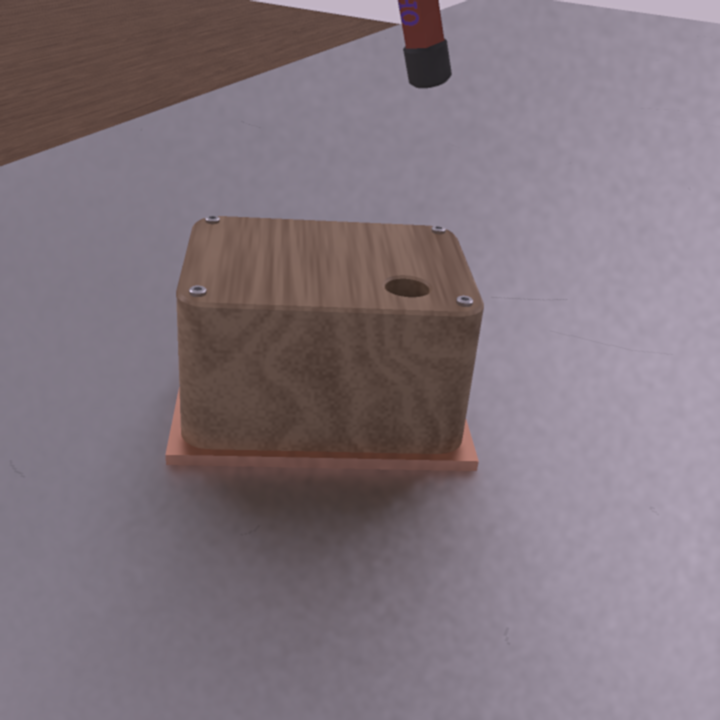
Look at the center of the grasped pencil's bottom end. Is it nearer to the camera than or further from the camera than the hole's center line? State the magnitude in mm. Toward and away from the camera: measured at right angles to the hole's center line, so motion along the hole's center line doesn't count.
further, 23.9 mm
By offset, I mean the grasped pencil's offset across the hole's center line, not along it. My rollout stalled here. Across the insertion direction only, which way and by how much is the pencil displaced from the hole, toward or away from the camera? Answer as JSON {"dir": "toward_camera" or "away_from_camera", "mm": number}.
{"dir": "away_from_camera", "mm": 23.9}
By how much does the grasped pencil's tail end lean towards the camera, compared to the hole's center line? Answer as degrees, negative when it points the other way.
7
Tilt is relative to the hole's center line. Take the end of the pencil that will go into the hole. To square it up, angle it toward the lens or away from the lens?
Toward the lens
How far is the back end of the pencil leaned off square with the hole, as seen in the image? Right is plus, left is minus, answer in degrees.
-15°
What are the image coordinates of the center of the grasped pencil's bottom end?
(430, 81)
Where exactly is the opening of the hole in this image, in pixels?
(407, 286)
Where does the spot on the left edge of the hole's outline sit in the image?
(384, 283)
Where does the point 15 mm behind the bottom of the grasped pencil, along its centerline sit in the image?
(421, 21)
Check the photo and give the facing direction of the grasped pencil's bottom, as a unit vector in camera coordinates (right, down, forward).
[0.20, 0.79, 0.58]
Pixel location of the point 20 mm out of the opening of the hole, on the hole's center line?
(415, 211)
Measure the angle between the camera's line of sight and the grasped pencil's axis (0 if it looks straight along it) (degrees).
71°
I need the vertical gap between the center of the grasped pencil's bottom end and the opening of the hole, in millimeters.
45.8 mm
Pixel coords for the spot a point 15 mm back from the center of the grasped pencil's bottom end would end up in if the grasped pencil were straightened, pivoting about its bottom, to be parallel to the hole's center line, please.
(437, 18)
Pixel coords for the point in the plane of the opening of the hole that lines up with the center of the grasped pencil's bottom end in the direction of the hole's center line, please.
(411, 249)
